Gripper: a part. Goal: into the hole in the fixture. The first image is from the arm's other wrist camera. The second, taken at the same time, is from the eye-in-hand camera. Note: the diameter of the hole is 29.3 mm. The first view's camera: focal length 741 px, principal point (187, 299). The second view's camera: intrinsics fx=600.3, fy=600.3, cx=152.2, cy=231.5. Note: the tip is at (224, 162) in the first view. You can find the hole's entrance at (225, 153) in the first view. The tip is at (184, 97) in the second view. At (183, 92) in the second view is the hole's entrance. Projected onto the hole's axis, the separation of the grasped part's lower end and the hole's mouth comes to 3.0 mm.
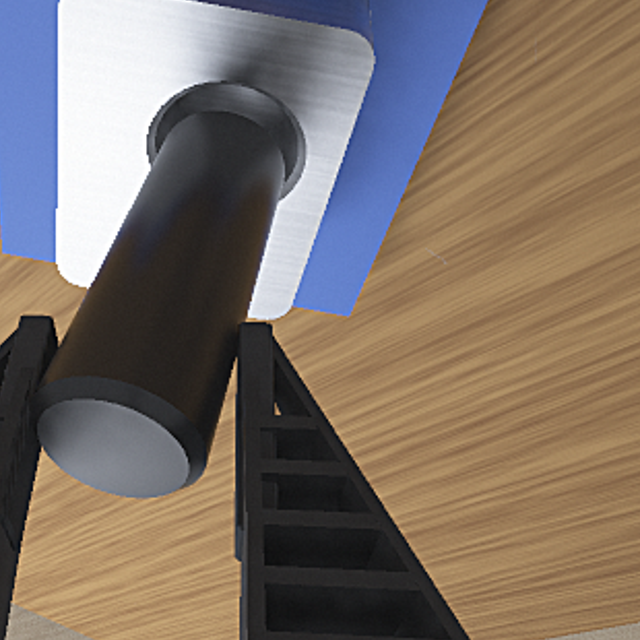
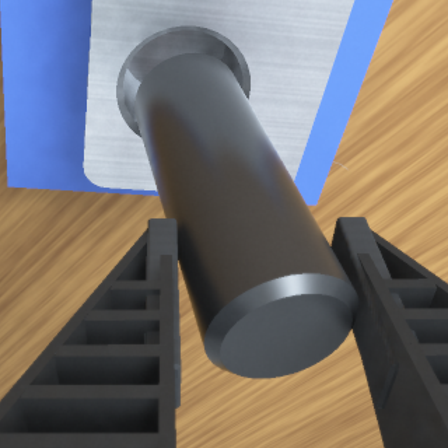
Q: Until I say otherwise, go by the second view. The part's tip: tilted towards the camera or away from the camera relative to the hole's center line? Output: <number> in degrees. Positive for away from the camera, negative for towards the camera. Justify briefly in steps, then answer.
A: If it were straight, the part would be seen about 29° from end-on
It's seen about 34° from end-on
Its tail end leans 34 - 29 = 5° away from the camera, so its tip points towards the camera
=> -5

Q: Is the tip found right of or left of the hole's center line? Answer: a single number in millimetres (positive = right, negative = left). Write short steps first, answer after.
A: Tip at (184, 97), hole at (183, 92)
Gap along the axis ≈ 3.0 mm
Pushed straight in, it lands at (183, 92)
Its miss has a component of 0.1 px left
Scale that way ≈ 4.16 px/mm
Offset = 0.1 / 4.16 = 0.0 mm
=> 0.0

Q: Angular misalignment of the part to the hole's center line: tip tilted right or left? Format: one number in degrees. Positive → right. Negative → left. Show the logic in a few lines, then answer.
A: Tip at (184, 97)
50 mm back along its center line: (245, 243)
If it were straight, that would be at (213, 235)
The difference has a component of 30.1 px right
At about 5.71 px/mm, that's 30.1 / 5.71 = 5.3 mm
Its tail end leans asin(5.3 / 50) = 6° that way, so its tip points left
=> -6

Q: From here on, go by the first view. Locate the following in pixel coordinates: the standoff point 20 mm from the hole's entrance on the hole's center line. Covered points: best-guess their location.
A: (215, 217)

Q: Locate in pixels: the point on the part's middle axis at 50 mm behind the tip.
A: (156, 338)

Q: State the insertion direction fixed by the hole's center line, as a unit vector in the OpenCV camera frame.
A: [0.13, -0.72, 0.69]

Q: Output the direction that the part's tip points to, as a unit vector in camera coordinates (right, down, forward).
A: [0.24, -0.67, 0.71]

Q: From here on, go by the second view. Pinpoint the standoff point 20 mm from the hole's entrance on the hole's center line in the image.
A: (192, 135)

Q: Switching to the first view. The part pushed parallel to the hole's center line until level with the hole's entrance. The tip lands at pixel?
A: (225, 153)
